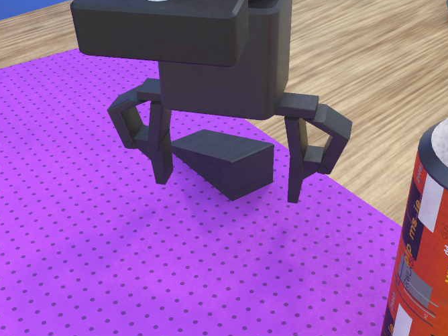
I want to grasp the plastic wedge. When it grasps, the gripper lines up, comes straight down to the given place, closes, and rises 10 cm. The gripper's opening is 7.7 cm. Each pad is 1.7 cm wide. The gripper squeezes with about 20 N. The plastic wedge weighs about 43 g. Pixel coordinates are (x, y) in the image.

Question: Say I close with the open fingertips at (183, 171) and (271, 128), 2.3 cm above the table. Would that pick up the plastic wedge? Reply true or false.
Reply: true
